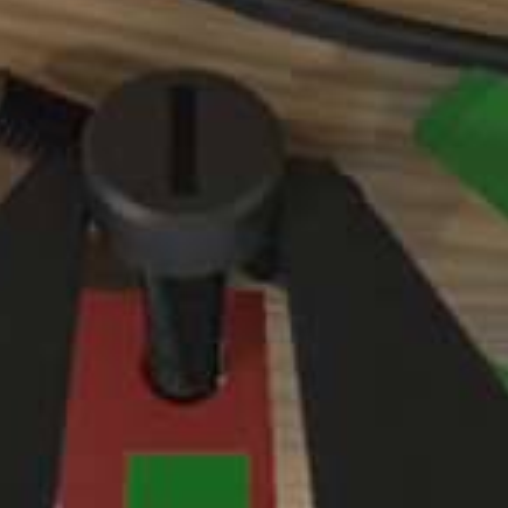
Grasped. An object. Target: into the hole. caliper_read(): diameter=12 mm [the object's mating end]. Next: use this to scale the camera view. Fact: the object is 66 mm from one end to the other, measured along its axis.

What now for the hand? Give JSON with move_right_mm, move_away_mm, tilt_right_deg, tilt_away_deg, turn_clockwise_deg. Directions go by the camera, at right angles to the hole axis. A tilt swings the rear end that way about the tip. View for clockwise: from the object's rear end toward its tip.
{"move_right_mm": 0.0, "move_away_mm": 0.0, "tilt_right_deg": 0, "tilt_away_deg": 0, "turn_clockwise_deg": 0}
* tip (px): (183, 364)
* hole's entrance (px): (183, 365)
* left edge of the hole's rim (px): (145, 365)
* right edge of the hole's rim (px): (222, 365)
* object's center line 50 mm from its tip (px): (183, 212)
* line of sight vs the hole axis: 22.5°
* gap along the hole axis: 0 mm
